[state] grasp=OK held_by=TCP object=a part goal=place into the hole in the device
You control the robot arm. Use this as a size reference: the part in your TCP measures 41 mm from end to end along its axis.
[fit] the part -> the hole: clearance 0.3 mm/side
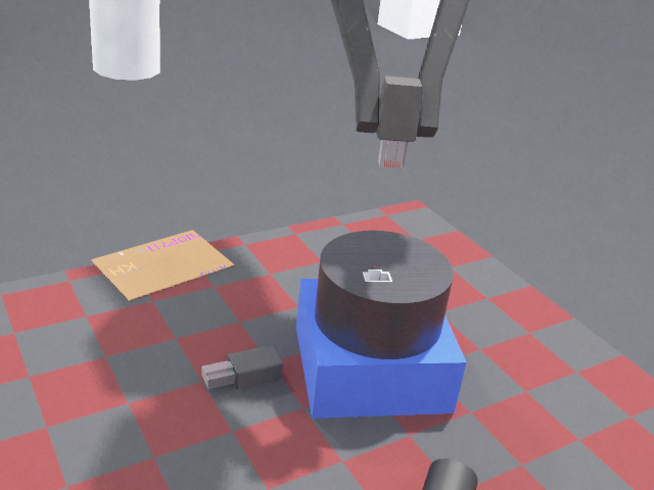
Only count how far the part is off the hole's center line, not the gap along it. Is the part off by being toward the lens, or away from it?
Away from the lens, 4.6 mm.
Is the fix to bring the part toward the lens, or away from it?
Toward the lens, 4.6 mm.
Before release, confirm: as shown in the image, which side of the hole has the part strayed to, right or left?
Left
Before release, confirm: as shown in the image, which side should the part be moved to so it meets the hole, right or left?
Right
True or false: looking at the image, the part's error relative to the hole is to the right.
False
